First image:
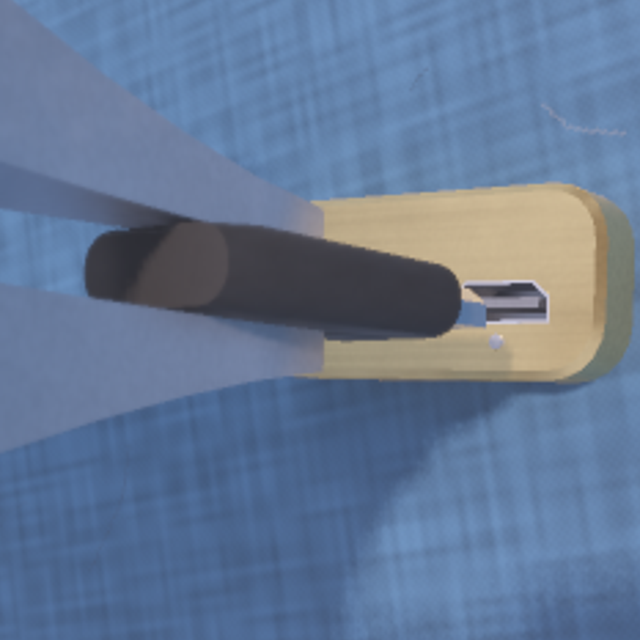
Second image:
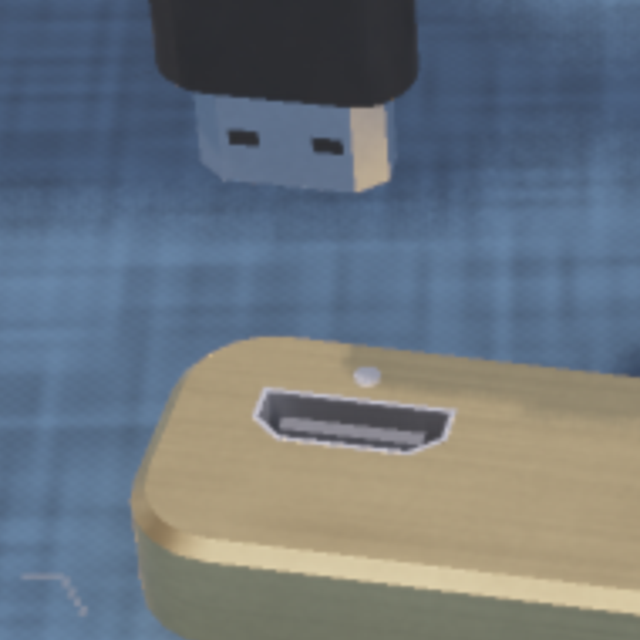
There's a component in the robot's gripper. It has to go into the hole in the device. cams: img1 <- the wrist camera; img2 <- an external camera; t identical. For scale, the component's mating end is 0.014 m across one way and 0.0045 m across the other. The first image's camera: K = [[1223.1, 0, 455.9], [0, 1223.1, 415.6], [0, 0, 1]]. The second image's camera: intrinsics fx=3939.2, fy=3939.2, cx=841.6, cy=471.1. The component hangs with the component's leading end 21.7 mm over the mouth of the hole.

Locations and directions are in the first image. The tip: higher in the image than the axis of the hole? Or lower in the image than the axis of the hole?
lower

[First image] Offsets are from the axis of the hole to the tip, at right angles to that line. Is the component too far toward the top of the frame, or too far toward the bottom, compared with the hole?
Too far toward the bottom

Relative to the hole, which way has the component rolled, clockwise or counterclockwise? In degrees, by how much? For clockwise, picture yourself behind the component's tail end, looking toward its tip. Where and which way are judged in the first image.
counterclockwise, 2°

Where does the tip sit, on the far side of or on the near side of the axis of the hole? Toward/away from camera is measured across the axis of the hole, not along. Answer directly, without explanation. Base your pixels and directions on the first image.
near side

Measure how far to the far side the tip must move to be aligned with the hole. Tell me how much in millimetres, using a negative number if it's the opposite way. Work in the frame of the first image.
3.9

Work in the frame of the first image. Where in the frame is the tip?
(433, 310)

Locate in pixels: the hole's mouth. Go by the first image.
(498, 302)

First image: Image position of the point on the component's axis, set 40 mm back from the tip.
(191, 273)

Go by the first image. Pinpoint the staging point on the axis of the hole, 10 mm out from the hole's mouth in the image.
(459, 295)

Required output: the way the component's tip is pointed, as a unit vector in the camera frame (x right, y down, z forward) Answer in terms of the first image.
[0.51, 0.01, 0.86]

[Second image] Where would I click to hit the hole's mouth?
(351, 423)

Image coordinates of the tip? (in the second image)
(296, 169)

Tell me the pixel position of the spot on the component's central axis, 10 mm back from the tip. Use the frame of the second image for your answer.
(287, 59)

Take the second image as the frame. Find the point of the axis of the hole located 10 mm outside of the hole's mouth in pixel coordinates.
(342, 322)

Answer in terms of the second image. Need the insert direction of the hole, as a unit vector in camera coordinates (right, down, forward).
[-0.02, 0.74, 0.67]

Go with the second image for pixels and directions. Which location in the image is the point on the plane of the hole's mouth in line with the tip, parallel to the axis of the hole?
(316, 392)

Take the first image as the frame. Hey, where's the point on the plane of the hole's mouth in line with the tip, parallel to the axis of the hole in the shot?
(520, 324)

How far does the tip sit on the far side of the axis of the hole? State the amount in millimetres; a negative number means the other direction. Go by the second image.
3.8

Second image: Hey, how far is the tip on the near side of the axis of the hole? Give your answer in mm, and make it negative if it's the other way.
-3.8
